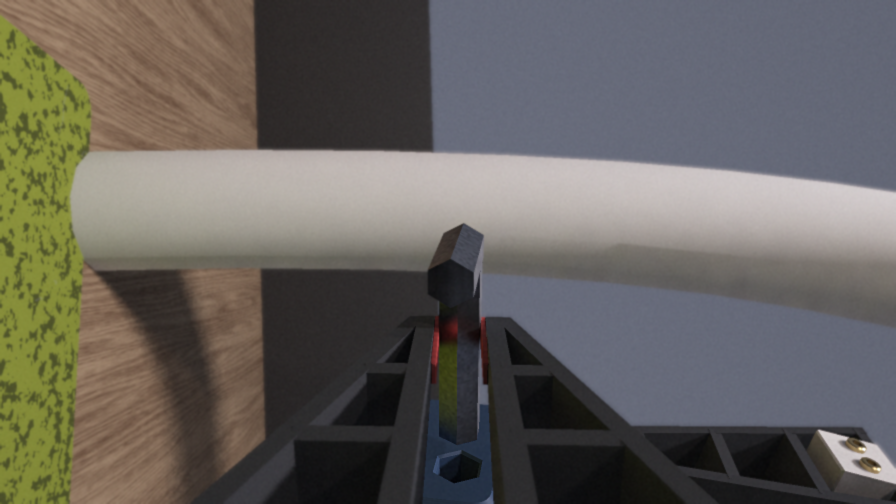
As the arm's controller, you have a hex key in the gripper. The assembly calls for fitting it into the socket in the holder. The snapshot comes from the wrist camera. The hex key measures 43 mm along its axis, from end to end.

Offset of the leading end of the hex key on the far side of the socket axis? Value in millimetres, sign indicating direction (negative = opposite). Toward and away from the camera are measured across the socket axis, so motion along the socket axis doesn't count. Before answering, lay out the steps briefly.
Tip at x=459, y=433, socket at x=457, y=466
Gap along the axis ≈ 6.3 mm
Pushed straight in, it lands at x=459, y=459
Its miss has a component of 6.1 px to the far side
Scale that way ≈ 3.14 px/mm
Offset = 6.1 / 3.14 = 1.9 mm
Answer: +1.9
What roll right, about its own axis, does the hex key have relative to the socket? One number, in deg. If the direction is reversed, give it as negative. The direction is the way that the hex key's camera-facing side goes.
+1
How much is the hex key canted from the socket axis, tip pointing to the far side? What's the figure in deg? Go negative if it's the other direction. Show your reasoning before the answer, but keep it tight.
Tip at x=459, y=433
30 mm back along its center line: x=460, y=297
If it were straight, that would be at x=460, y=295
The difference has a component of 1.7 px to the near side
At about 2.16 px/mm, that's 1.7 / 2.16 = 0.8 mm
Its back end leans asin(0.8 / 30) = 2° that way, so its tip points to the far side
Answer: +2
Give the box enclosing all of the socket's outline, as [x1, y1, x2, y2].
[436, 452, 479, 480]
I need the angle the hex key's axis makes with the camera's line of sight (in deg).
54°
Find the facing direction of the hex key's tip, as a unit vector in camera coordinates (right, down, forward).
[0.00, 0.93, 0.36]
